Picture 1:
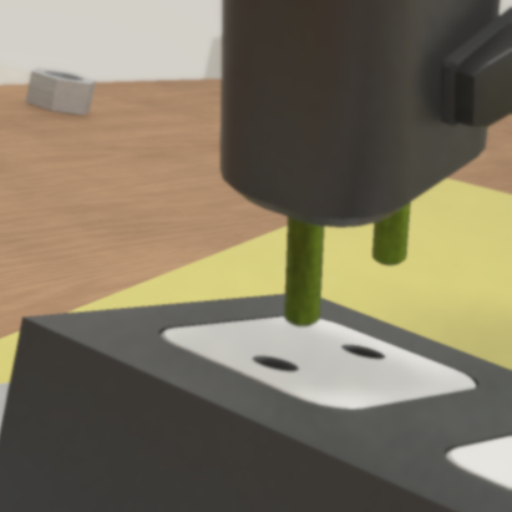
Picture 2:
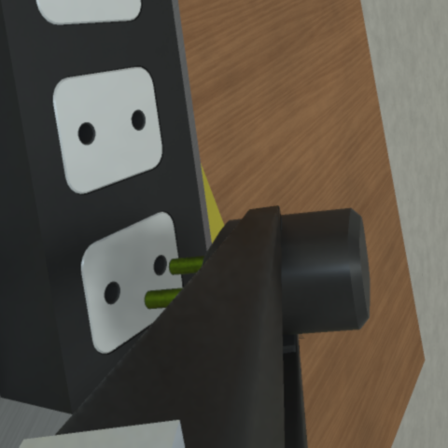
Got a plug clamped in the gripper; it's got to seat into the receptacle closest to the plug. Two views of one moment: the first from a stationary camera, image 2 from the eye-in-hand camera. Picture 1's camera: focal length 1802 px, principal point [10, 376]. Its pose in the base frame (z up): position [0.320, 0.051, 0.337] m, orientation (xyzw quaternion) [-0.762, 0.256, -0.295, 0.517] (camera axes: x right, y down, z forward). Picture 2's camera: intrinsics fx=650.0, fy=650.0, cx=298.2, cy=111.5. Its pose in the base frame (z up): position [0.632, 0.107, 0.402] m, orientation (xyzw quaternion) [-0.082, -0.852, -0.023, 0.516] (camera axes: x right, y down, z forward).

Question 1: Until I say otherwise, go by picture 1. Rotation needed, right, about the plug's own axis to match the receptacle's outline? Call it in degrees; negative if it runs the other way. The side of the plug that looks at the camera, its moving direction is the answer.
-3
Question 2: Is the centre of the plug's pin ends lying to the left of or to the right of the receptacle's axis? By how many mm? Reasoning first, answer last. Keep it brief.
Tip at [346, 288], receptacle at [320, 357]
Gap along the axis ≈ 8.9 mm
Pushed straight in, it lands at [329, 356]
Its miss has a component of 8.3 px right
Scale that way ≈ 8.16 px/mm
Offset = 8.3 / 8.16 = 1.0 mm
Answer: Right, 1.0 mm
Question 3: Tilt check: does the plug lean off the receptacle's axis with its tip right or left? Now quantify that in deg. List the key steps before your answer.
Tip at [346, 288]
30 mm back along its center line: [359, 60]
If it were straight, that would be at [407, 47]
The difference has a component of 42.6 px left
At about 8.72 px/mm, that's 42.6 / 8.72 = 4.9 mm
Its back end leans asin(4.9 / 30) = 9° that way, so its tip points right
Answer: Right, 9°
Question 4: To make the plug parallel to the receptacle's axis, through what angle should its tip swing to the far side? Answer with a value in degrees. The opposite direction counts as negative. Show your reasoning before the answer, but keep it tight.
If it were straight, the plug would be seen about 78° from end-on
It's seen about 61° from end-on
Its back end leans 78 - 61 = 17° to the near side, so its tip points to the far side
Answer: -17
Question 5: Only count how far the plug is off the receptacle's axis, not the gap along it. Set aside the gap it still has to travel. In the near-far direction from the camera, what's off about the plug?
It's too far from the camera.
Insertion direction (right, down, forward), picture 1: [-0.19, 0.94, 0.29]
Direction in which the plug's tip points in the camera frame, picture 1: [0.05, 0.84, 0.53]
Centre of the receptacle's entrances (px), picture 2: [137, 278]
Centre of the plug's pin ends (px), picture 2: [159, 282]
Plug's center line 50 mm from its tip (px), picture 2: [352, 265]
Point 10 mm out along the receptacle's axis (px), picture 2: [167, 281]
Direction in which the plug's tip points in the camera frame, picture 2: [-0.98, 0.12, 0.14]
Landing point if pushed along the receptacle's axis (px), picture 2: [133, 280]
